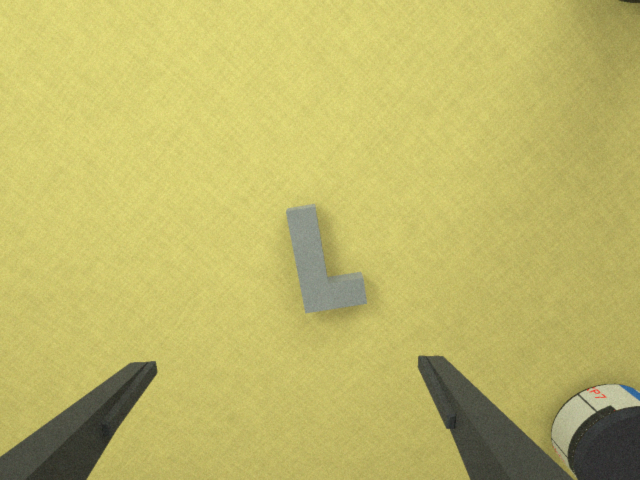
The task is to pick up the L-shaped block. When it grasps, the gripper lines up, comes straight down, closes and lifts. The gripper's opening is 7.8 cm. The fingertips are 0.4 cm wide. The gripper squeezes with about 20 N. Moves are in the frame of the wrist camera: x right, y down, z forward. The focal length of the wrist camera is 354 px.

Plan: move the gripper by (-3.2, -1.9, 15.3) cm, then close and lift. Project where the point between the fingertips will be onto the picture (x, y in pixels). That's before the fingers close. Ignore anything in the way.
(262, 264)

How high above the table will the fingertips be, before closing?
0.4 cm

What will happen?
A finger hits the L-shaped block on the way in.
